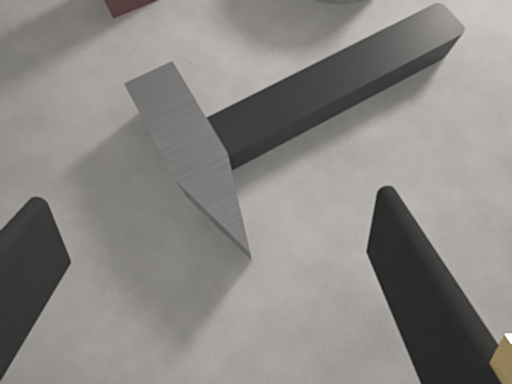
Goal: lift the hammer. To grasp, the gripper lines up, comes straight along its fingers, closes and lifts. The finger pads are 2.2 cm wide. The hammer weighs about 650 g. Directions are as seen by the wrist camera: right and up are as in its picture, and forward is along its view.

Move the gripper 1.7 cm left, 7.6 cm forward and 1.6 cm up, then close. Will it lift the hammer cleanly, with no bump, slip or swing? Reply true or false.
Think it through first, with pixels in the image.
Open fingertips: [113, 180] and [280, 174]
Their height above the table: 4.0 cm
Way in: clear.
Between the pads: nothing. They close 0.3 cm to the side of it.
Answer: false

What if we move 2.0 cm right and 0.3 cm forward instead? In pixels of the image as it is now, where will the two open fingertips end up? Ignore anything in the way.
[145, 232] and [445, 222]

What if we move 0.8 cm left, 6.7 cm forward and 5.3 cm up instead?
[125, 94] and [302, 89]

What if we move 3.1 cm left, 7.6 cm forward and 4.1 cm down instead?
[82, 303] and [249, 298]
